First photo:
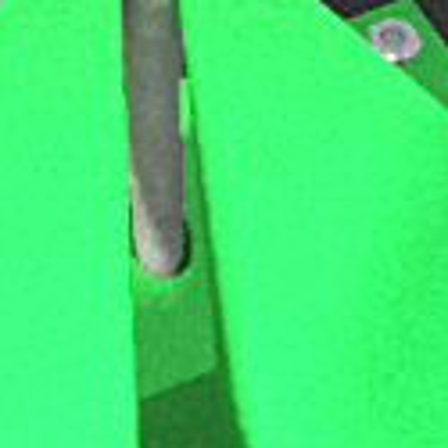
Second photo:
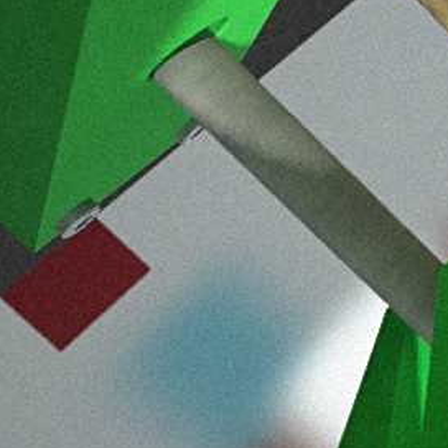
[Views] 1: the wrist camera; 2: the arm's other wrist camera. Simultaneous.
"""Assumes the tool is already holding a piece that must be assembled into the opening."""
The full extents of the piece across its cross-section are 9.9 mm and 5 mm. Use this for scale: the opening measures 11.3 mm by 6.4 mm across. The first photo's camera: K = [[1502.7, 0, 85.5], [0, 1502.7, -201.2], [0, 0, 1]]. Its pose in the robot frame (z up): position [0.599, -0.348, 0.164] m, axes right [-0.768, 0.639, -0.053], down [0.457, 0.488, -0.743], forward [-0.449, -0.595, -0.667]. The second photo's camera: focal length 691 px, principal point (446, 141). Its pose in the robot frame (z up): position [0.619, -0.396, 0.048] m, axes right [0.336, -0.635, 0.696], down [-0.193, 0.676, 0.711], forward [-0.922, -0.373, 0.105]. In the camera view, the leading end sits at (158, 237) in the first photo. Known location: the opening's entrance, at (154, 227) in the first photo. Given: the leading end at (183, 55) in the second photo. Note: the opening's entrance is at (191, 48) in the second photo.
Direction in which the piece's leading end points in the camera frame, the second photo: [-0.70, -0.71, -0.11]
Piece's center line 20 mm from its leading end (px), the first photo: (154, 116)
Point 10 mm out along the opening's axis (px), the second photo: (260, 116)

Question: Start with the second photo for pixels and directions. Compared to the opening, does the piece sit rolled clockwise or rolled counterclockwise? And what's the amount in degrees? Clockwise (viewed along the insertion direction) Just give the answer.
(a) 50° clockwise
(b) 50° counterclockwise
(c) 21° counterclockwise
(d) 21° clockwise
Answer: d

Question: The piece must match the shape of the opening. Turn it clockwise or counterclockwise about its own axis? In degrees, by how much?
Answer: 21° counterclockwise
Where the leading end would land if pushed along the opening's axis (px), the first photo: (158, 238)

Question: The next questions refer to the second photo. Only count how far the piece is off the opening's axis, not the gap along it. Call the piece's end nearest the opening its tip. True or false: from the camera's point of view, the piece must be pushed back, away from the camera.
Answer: True
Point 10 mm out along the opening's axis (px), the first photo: (151, 169)
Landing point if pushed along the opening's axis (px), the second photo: (182, 54)
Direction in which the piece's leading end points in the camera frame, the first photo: [0.05, 0.75, 0.66]
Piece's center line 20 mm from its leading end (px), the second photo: (322, 191)
